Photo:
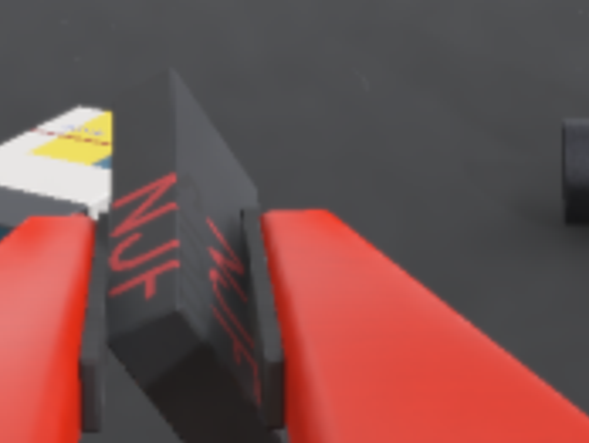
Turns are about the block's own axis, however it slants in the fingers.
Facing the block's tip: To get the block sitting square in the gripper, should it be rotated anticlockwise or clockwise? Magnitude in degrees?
29° anticlockwise

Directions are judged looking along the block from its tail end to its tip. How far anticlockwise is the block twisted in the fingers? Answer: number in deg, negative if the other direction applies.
29
